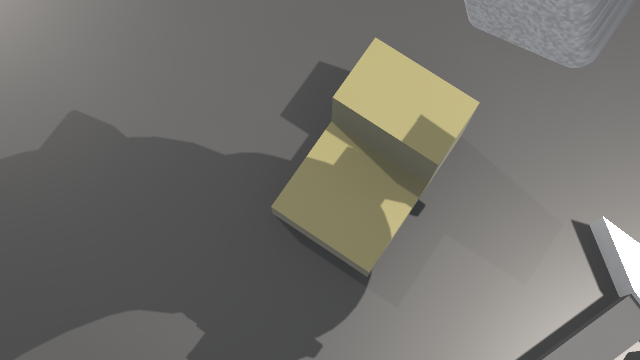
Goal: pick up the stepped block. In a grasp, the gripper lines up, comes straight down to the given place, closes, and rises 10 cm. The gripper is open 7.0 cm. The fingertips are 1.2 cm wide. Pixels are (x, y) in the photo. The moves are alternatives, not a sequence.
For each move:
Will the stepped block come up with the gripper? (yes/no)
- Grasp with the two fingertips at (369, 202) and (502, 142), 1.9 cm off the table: no
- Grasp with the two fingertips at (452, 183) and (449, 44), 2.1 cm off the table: no
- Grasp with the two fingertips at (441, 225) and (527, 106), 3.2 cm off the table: no
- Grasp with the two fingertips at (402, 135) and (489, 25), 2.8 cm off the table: no
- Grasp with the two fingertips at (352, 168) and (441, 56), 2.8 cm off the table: yes
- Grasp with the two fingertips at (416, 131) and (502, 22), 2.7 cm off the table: no
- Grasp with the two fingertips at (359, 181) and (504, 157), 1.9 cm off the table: no
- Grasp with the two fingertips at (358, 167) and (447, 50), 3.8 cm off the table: yes
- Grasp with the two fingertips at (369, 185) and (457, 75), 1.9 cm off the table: yes
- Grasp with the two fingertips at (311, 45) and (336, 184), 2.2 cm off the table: no
